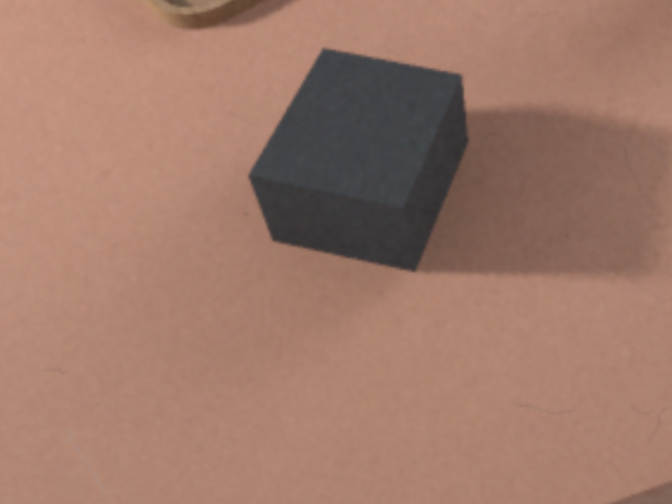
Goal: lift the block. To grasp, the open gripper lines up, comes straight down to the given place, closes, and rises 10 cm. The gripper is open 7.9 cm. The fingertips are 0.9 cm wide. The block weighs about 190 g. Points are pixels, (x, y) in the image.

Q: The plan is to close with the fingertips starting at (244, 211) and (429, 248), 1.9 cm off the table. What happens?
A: It's held firmly, and lifts cleanly.
